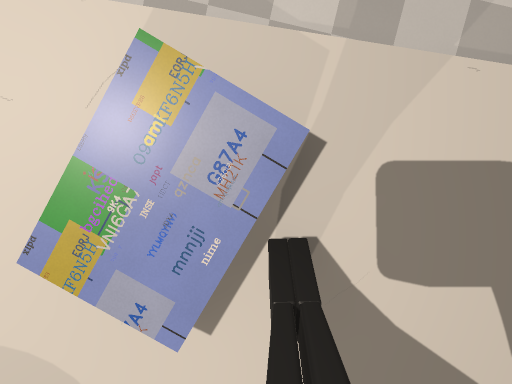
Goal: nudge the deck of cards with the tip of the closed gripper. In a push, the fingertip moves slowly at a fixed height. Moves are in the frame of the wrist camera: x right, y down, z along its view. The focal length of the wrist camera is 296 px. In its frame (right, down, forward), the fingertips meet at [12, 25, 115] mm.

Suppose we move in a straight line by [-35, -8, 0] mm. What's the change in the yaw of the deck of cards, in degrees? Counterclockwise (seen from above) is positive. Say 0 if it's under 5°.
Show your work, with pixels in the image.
The push goes from [287, 257] to [197, 237].
In the image, it goes mostly left.
The center of mass is at [167, 195].
The push's line passes below the center of mass.
Pushing left, below the center of mass, turns it clockwise.
Answer: -12

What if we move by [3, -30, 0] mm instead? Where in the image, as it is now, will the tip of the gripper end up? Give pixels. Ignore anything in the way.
[293, 179]
